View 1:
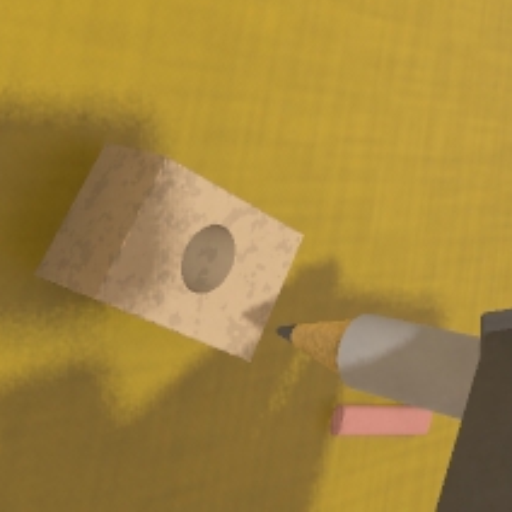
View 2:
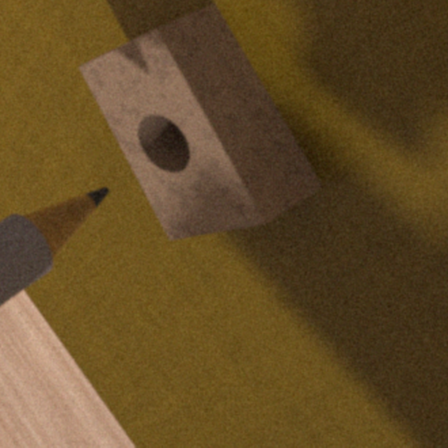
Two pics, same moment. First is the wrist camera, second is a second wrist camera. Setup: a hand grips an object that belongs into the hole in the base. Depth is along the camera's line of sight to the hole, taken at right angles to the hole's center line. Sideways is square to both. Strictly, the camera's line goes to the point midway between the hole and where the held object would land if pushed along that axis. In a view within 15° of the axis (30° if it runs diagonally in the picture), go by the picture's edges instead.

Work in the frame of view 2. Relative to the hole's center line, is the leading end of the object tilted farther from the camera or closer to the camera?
closer
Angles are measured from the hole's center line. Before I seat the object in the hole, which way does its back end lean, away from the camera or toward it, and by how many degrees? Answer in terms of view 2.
Away from the camera, by 4 degrees.
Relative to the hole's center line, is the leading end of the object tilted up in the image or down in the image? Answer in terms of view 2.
up
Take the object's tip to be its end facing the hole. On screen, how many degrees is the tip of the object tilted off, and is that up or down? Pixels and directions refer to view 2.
4°, up
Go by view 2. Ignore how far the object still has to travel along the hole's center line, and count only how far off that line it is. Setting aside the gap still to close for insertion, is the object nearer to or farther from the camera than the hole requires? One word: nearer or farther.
nearer
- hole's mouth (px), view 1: (208, 258)
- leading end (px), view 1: (278, 330)
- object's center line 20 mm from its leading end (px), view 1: (352, 348)
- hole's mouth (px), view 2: (163, 143)
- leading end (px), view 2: (107, 189)
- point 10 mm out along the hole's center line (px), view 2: (134, 158)
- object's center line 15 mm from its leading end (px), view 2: (56, 224)
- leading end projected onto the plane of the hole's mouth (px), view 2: (193, 142)
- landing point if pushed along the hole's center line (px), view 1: (184, 296)
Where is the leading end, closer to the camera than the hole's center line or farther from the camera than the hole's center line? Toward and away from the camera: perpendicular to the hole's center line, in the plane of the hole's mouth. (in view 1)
closer
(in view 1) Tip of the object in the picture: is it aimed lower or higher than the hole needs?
lower
